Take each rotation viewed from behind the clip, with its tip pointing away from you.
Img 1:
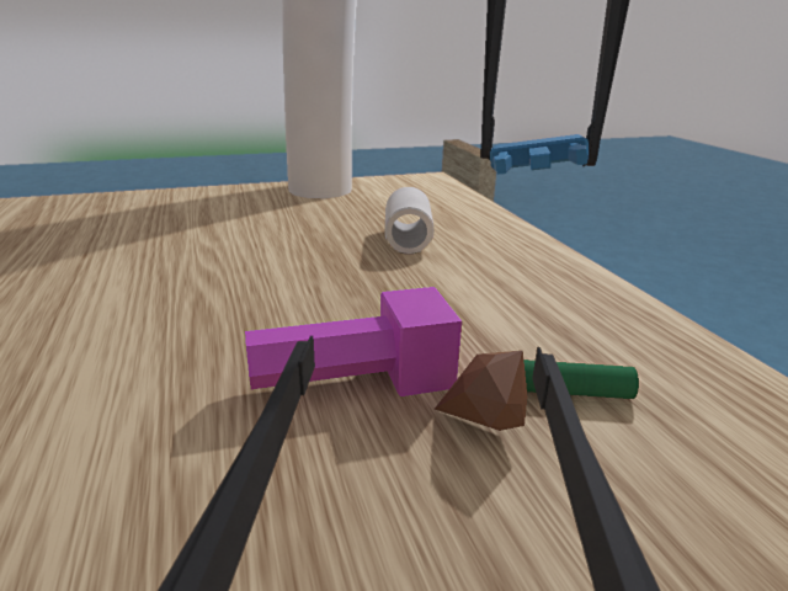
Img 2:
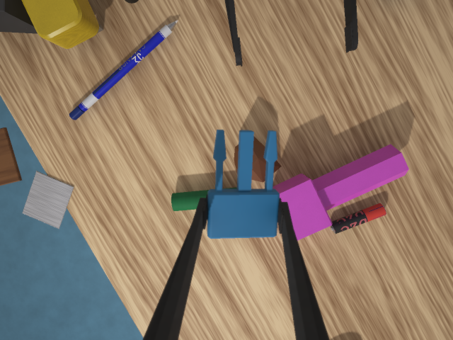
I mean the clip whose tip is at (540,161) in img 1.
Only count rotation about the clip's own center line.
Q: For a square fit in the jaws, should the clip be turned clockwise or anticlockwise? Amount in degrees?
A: 11° anticlockwise
